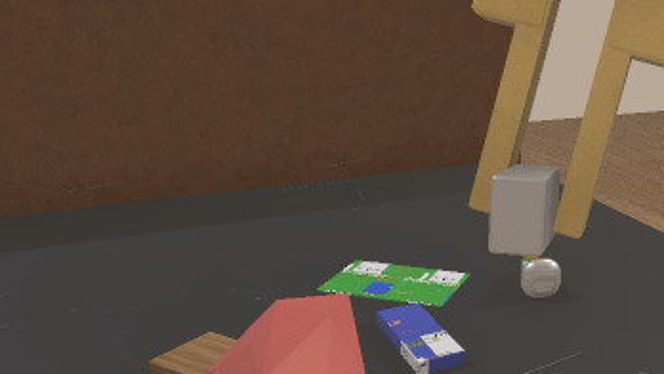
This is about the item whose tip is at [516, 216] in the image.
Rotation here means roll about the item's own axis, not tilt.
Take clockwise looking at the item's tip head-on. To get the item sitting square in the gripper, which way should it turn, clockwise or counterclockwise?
Clockwise

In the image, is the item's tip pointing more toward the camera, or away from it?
Toward

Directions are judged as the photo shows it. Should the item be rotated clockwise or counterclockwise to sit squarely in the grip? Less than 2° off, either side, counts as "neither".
Clockwise

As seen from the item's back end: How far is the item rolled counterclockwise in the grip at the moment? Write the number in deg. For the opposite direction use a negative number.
-12.0

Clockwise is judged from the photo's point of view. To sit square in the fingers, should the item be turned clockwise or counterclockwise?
Clockwise
